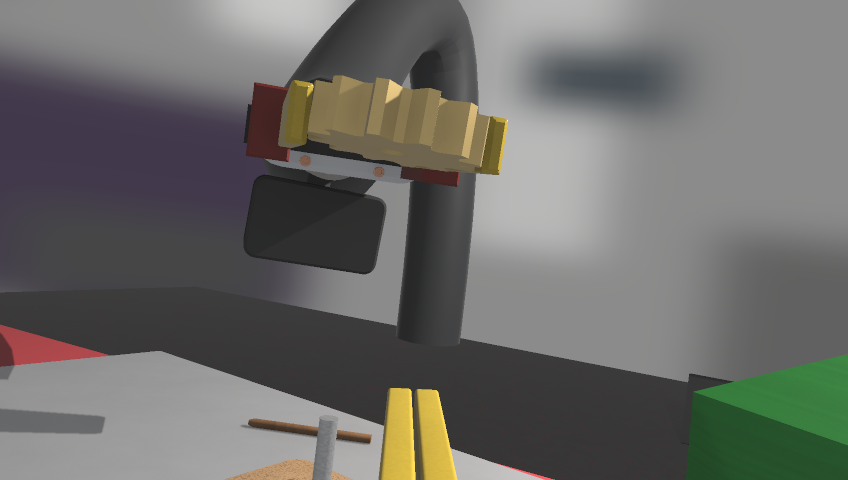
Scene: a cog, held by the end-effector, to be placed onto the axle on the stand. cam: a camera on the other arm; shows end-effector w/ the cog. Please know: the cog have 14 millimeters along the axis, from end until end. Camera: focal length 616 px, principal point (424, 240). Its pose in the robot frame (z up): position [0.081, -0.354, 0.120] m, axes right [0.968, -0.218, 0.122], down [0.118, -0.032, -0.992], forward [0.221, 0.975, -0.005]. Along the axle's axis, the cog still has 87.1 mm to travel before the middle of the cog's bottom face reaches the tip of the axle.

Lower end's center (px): (393, 152)
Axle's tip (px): (329, 418)
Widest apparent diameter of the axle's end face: 19 px
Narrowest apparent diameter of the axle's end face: 6 px
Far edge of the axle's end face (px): (329, 415)
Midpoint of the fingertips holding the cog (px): (402, 129)
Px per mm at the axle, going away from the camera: 0.9
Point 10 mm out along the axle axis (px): (332, 388)
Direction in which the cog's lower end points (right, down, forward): [-0.18, 0.98, -0.01]
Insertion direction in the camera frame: [-0.12, 0.99, 0.01]
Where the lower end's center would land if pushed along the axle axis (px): (355, 458)
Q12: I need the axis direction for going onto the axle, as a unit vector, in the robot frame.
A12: [0.00, 0.00, -1.00]
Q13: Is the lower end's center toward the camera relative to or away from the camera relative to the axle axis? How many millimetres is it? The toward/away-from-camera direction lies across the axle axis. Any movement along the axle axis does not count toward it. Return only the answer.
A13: Toward, 34.3 mm
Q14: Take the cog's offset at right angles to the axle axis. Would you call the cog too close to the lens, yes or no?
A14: Yes
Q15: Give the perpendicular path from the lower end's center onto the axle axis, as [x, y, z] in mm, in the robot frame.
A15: [-5.1, 35.3, 0.0]
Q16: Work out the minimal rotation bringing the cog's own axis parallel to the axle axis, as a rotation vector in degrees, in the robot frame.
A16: [0, -3, 0]
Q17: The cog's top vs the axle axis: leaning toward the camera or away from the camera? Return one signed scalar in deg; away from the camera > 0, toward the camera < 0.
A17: 1
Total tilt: 4 degrees
